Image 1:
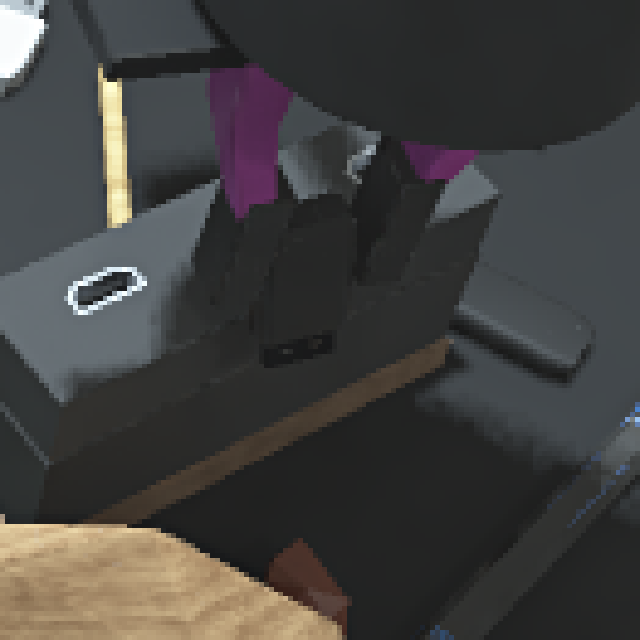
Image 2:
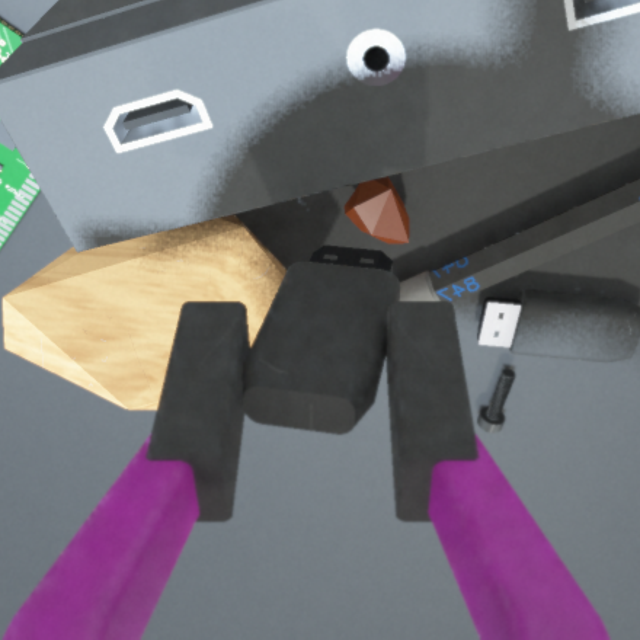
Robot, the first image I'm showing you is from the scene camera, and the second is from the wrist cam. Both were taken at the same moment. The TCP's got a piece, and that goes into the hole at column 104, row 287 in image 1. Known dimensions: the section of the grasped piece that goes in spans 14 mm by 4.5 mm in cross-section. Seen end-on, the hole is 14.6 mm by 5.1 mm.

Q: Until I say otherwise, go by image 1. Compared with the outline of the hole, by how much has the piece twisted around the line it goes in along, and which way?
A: Clockwise, 17°.
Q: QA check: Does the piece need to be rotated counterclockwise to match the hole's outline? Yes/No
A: Yes
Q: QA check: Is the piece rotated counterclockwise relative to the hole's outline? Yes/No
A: No
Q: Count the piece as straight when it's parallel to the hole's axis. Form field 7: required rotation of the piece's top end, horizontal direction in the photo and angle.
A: Right, 9°
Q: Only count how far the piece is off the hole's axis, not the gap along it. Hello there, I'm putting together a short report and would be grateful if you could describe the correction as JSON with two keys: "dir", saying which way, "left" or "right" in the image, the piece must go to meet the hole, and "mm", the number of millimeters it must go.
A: {"dir": "left", "mm": 39.8}
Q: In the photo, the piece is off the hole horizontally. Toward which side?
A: The right side
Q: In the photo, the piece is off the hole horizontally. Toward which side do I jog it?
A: The left side
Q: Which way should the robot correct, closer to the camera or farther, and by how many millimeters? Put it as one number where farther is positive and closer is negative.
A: +3.6 mm
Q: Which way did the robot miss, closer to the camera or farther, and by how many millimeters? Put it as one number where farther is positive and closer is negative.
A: -3.6 mm
